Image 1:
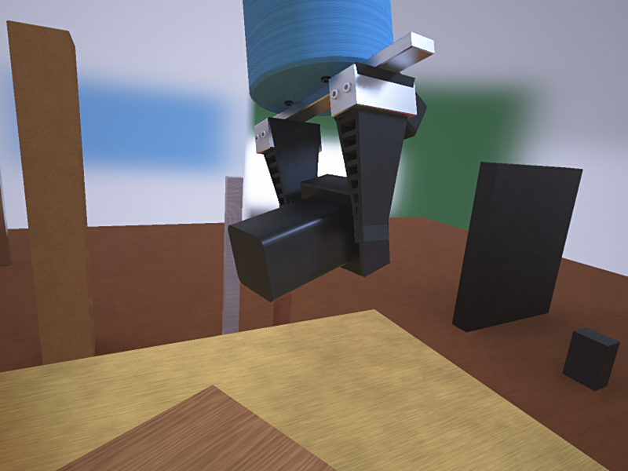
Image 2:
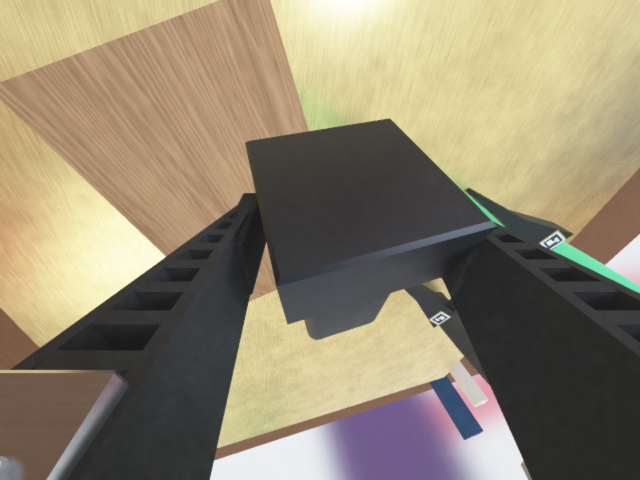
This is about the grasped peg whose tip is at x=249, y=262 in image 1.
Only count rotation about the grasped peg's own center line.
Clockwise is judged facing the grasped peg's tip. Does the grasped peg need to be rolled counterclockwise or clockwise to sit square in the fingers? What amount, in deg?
17° counterclockwise
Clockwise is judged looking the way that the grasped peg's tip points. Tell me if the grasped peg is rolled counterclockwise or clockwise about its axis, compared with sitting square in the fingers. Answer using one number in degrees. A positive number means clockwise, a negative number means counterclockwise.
-17
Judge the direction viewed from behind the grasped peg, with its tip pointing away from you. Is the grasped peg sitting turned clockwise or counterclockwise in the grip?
Counterclockwise
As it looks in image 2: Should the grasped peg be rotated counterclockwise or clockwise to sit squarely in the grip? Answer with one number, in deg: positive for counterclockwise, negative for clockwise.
-17
